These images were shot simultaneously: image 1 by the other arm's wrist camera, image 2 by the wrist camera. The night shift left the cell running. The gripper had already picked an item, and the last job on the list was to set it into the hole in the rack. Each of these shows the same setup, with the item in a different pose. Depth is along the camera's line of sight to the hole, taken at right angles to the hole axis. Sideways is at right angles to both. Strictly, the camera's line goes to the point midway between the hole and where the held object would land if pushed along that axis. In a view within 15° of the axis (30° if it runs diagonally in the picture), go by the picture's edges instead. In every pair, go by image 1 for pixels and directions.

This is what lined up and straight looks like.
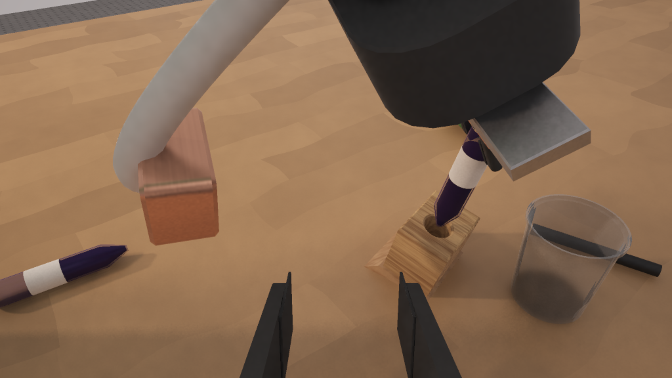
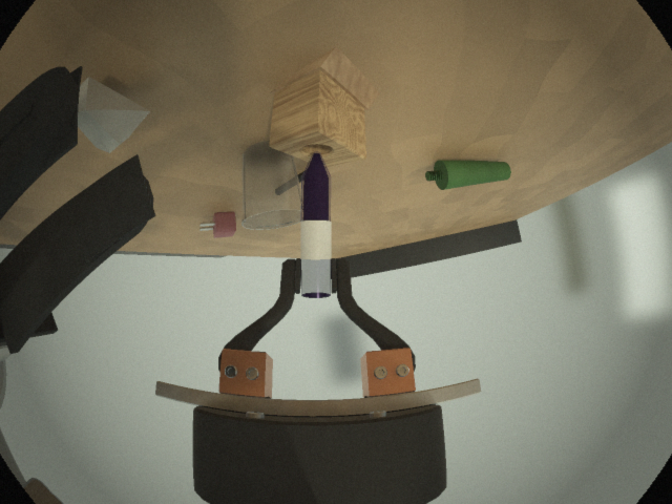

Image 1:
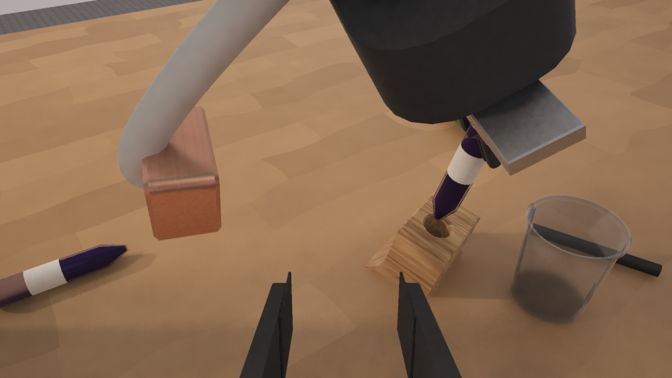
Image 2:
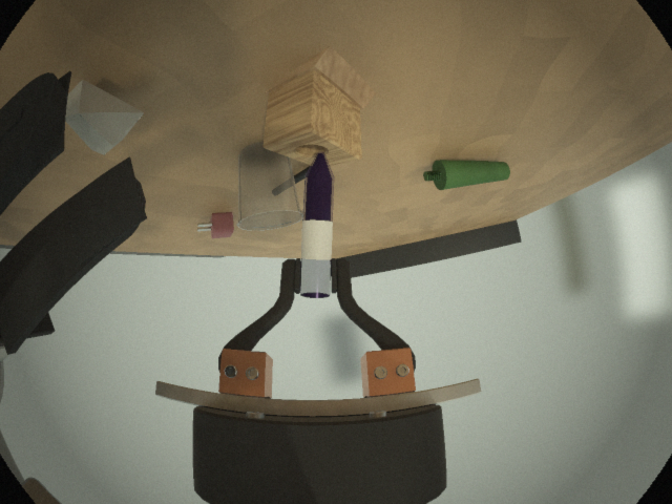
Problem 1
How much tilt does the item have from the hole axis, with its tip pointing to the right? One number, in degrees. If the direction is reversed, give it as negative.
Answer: -1

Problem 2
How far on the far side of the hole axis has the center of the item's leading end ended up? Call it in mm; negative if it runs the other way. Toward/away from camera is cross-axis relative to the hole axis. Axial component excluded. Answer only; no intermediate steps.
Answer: +4.1
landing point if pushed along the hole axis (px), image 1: (436, 218)
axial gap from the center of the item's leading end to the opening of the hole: 0.2 mm

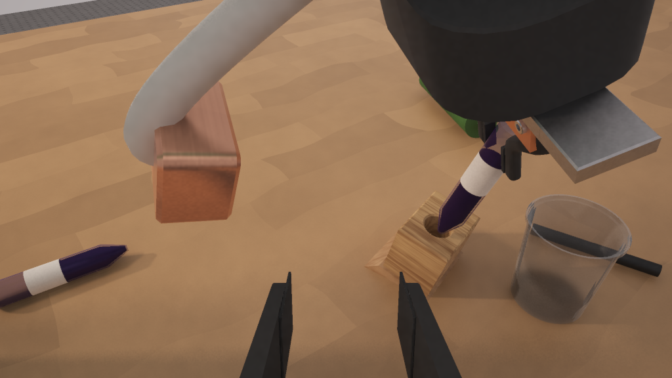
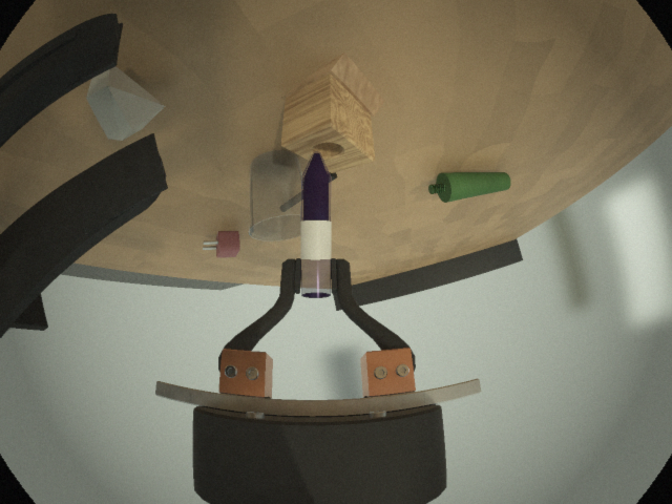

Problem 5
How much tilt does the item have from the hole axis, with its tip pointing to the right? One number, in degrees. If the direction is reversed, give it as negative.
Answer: -6

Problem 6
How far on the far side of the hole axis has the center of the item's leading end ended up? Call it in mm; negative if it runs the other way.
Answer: -5.0
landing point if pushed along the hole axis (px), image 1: (439, 233)
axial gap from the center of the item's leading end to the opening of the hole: 1.8 mm

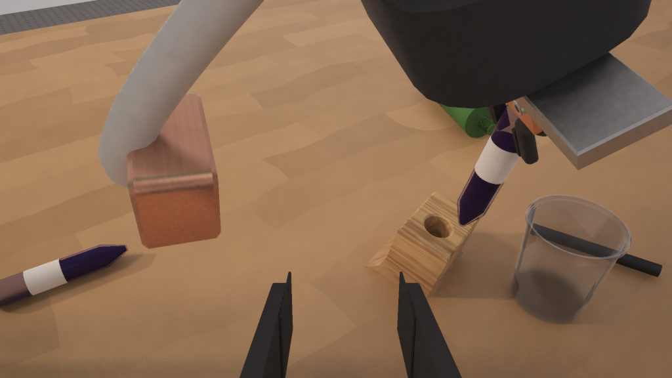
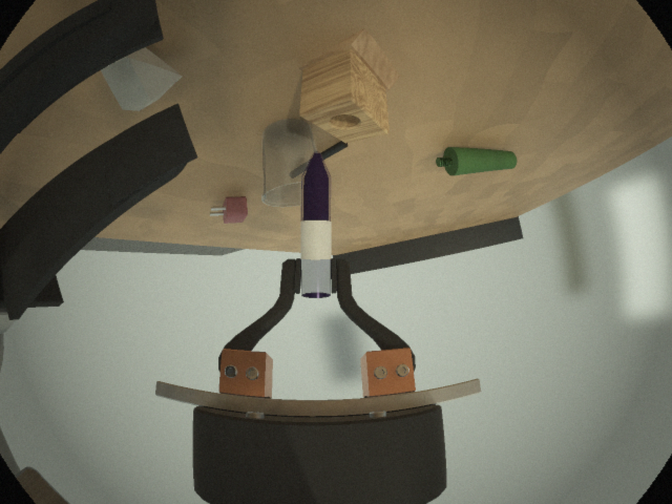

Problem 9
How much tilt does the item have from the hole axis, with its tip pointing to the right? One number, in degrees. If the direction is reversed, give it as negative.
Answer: 0

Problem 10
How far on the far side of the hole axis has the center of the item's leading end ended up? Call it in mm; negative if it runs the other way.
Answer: -9.4
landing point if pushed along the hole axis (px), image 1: (449, 246)
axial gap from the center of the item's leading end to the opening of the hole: 16.9 mm
